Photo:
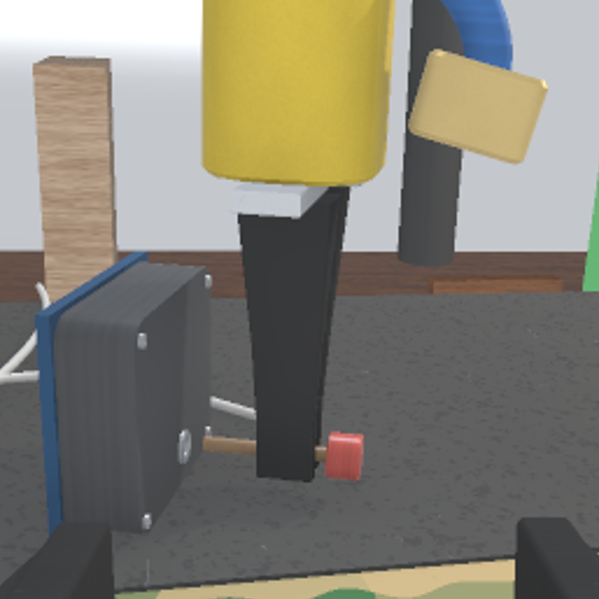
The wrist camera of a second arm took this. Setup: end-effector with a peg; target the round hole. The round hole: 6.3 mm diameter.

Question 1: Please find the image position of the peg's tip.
(204, 443)

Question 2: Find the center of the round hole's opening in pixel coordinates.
(186, 447)

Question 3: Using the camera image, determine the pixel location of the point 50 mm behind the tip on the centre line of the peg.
(351, 457)

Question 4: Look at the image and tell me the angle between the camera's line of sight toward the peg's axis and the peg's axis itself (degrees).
77 degrees

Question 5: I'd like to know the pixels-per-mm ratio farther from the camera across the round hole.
0.8

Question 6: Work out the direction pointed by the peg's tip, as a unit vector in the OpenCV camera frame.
[-0.99, -0.09, 0.10]

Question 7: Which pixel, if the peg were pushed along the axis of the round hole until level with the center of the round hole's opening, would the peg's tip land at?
(189, 441)

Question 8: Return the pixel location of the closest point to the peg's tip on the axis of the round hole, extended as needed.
(201, 448)

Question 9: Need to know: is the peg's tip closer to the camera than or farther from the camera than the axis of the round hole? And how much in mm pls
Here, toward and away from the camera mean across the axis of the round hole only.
Unclear from this view: probably between 2.0 mm closer and 11.0 mm farther. I'd look again from closer, or from another side.

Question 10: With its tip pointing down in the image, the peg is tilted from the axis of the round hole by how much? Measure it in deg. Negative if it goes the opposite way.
0
